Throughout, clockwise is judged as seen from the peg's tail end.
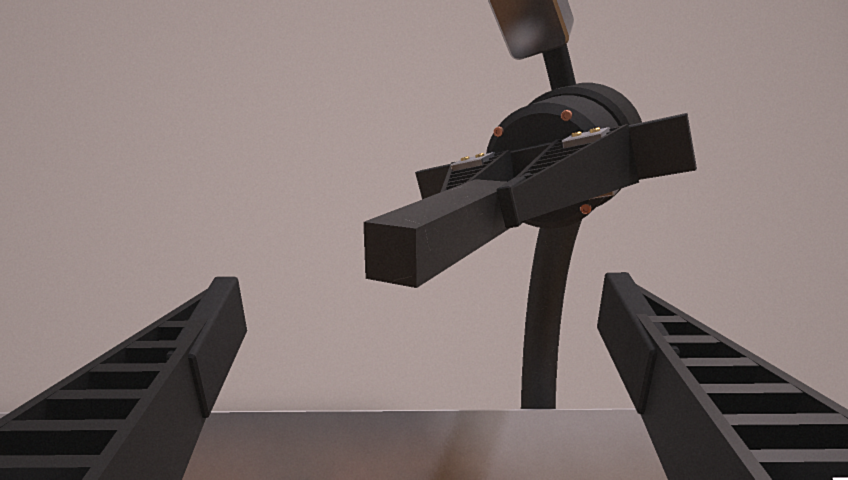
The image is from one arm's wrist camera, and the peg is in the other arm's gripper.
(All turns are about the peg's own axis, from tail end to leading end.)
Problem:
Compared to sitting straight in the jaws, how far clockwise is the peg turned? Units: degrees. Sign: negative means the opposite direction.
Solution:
-14

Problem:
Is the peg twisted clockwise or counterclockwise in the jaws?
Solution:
Counterclockwise
